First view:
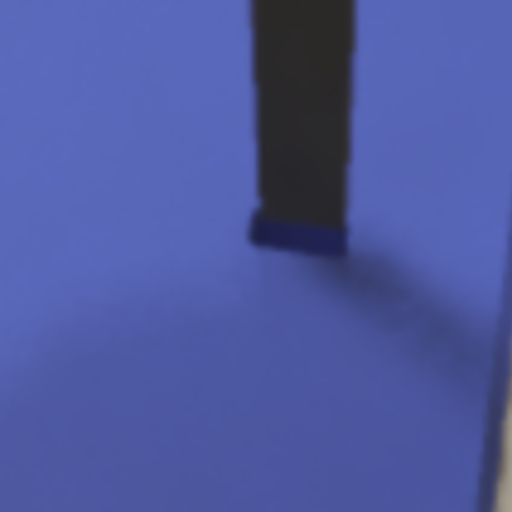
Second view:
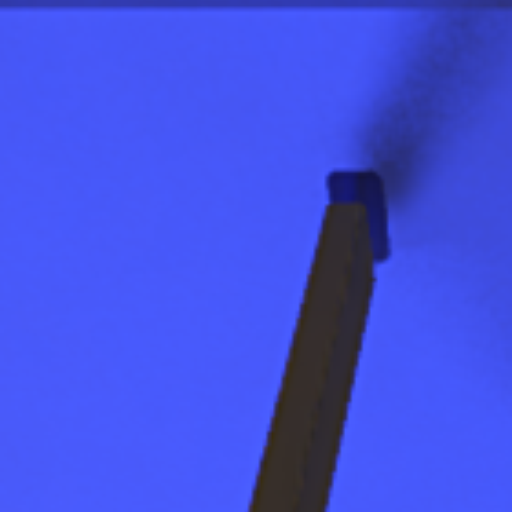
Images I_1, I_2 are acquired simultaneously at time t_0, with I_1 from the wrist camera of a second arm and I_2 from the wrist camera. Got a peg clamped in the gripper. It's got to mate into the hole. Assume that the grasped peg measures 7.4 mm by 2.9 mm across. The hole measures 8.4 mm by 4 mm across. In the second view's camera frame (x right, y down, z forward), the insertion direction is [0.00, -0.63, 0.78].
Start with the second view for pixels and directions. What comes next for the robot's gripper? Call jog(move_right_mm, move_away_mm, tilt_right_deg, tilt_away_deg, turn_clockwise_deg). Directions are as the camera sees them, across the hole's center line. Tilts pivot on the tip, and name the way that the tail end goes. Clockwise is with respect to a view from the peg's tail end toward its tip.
jog(0.1, 0.4, 0, 0, 0)
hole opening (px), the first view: x=299, y=231
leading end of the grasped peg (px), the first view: x=303, y=209
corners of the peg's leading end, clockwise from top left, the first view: x=262, y=188, x=350, y=200, x=345, y=230, x=256, y=218
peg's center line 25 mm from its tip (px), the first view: x=303, y=33
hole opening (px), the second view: x=359, y=217
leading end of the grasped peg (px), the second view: x=350, y=244
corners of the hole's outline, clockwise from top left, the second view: x=325, y=170, x=380, y=170, x=391, y=263, x=338, y=263
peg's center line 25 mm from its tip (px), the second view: x=294, y=486
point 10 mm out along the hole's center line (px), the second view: x=339, y=302
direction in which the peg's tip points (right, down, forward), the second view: [0.00, -0.63, 0.78]
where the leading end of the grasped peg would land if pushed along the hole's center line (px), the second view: x=358, y=213
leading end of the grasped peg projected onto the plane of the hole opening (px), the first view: x=303, y=232
